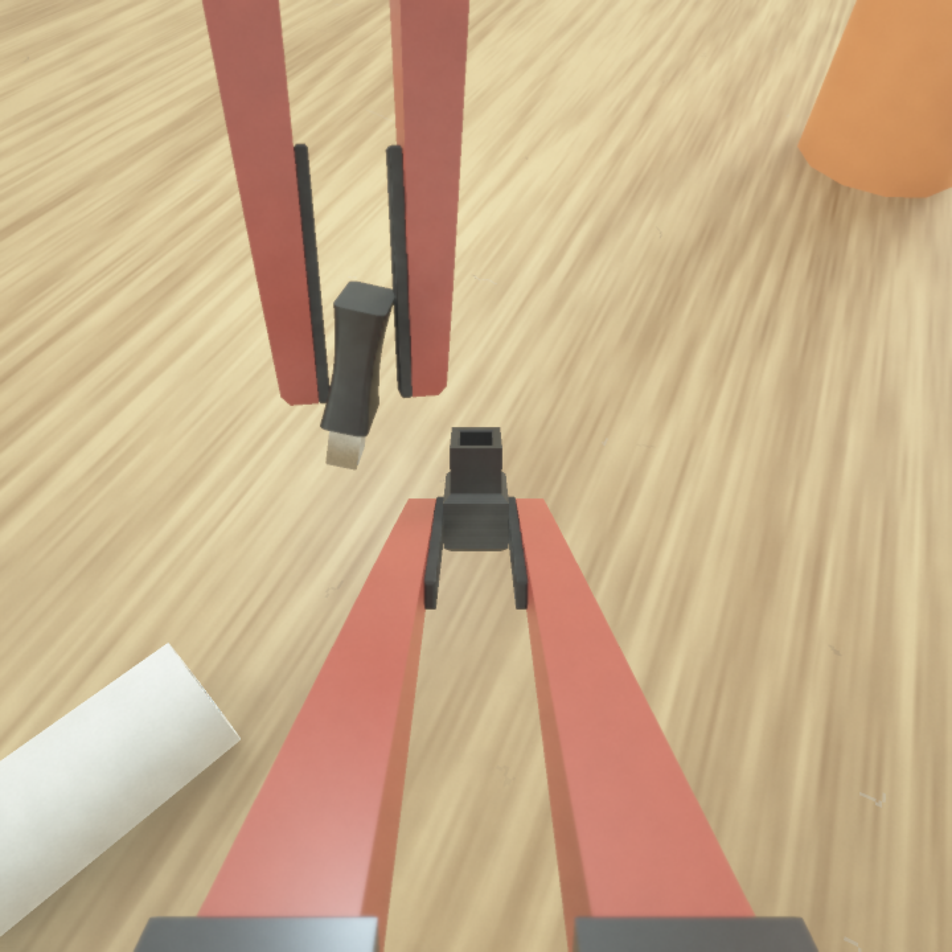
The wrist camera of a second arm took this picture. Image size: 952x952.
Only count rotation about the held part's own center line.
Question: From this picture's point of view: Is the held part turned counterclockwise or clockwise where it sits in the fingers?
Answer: clockwise
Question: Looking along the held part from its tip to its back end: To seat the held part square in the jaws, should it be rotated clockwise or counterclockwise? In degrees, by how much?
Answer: 15 deg clockwise
